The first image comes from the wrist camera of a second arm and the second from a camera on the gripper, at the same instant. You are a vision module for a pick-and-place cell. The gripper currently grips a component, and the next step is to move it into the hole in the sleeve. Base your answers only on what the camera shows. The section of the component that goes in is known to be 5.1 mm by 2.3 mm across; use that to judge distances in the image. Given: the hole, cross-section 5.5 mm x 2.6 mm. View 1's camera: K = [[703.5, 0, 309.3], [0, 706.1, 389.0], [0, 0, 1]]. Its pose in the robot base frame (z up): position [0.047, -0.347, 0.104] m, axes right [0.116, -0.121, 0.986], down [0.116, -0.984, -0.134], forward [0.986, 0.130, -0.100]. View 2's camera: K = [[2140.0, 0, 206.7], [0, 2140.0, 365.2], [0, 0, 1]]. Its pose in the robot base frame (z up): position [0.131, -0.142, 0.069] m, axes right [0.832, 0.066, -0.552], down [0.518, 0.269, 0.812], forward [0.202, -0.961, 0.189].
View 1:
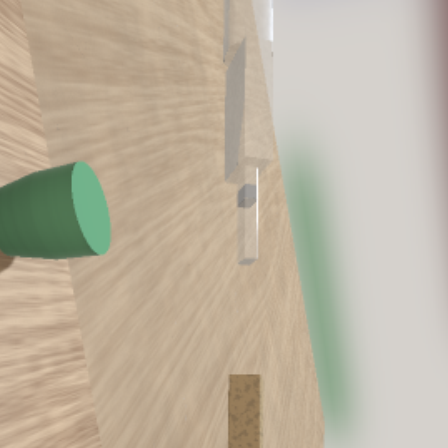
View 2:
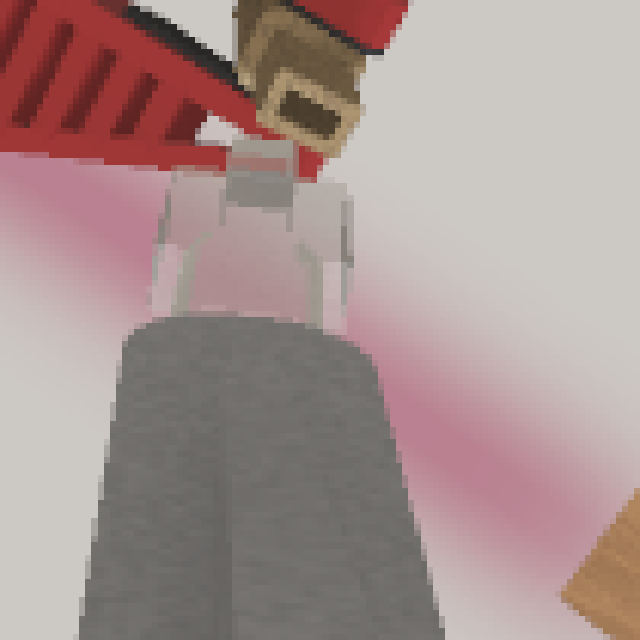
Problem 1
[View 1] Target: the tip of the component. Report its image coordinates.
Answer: [247, 261]
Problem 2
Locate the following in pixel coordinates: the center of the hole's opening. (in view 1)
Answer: [246, 377]
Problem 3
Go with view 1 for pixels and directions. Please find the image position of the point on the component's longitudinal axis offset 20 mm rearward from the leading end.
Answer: [247, 144]
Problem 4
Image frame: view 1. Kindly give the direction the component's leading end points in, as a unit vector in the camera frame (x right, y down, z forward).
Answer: [0.00, 1.00, -0.07]
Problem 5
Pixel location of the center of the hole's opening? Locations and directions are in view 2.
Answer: [309, 114]
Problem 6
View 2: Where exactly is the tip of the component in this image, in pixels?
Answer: [262, 151]
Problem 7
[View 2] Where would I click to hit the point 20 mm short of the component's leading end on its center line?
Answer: [256, 222]
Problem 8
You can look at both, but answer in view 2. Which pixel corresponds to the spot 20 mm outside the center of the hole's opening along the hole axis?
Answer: [320, 179]
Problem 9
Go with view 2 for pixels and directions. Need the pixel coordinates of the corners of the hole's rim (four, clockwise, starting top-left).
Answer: [288, 88], [343, 115], [329, 141], [274, 114]
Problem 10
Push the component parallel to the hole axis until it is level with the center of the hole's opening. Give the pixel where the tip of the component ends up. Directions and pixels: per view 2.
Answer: [257, 93]
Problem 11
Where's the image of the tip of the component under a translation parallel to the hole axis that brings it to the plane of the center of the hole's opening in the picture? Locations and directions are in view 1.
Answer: [246, 373]
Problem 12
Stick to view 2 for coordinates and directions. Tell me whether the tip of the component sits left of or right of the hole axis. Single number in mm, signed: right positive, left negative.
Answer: -4.6
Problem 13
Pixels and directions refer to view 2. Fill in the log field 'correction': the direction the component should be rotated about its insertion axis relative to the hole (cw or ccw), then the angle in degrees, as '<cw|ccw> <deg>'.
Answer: cw 21
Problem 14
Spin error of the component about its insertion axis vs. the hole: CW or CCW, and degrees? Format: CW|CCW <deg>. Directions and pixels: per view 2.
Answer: CCW 21
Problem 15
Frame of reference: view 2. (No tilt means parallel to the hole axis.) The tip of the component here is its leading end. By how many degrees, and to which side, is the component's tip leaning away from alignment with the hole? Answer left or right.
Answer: 3 degrees, right
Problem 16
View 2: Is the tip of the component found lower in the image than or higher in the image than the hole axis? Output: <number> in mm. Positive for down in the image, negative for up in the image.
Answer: -1.9
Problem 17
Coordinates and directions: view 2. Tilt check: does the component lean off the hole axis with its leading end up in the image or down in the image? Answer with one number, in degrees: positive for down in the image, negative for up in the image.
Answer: 1
